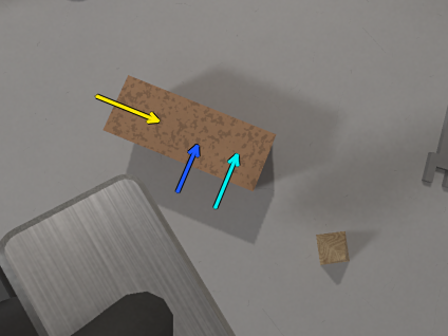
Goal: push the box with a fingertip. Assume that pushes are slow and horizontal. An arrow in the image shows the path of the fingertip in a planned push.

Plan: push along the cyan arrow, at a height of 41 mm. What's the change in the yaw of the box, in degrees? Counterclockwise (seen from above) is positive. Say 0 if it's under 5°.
34
